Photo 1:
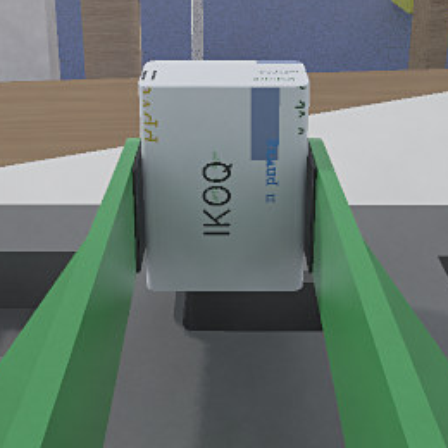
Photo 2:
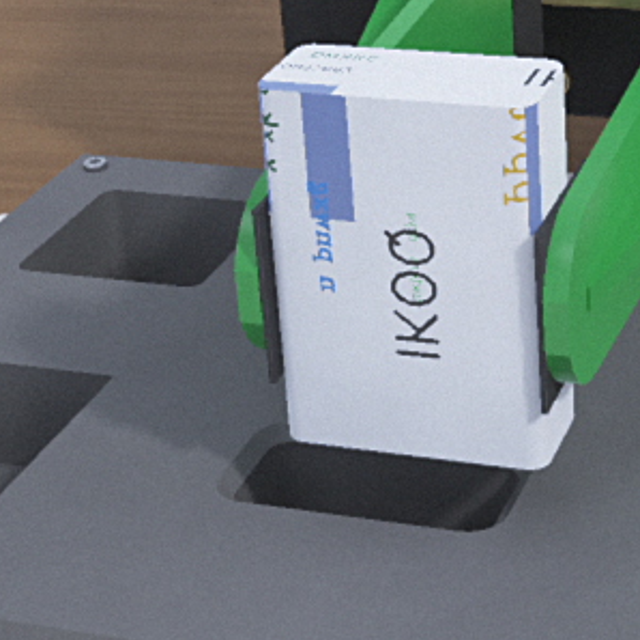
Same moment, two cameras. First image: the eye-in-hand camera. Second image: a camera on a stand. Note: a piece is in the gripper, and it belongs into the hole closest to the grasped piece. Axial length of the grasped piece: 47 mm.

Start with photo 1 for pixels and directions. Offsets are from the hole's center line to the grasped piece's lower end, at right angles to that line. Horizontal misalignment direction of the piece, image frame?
left
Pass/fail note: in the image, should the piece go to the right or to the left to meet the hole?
To the right
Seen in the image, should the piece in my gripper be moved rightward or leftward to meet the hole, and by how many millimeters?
Rightward, 8.2 mm
